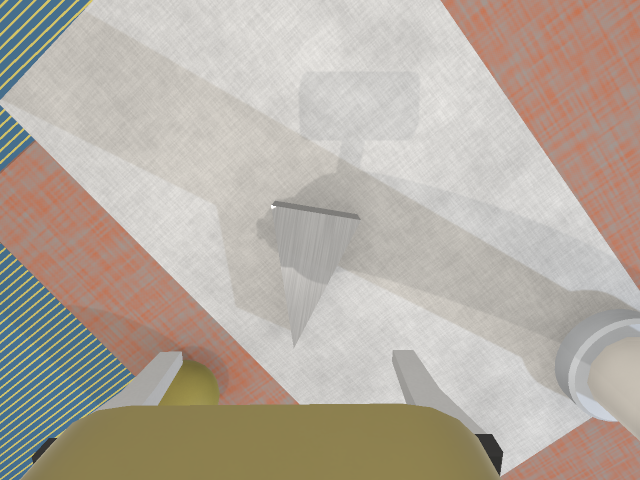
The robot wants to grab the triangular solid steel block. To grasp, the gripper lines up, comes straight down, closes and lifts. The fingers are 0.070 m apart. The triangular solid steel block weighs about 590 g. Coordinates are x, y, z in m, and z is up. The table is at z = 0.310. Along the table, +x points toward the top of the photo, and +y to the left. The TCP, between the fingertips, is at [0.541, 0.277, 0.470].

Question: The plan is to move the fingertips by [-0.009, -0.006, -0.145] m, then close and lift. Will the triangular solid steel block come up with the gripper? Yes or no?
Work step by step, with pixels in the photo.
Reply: Open fingertips: [262, 259] and [359, 259]
Their height above the table: 0.015 m
Way in: clear.
The fingers overlap it by 0.009 m from their tips.
Width at the pads: 0.041 m
Once gripped, the pads press on it about 15° from head-on.
Weight: about 590 g
Center of mass: [308, 255], 0.002 m horizontally from the middle of where it's gripped
The pads can hold that.
Answer: Yes
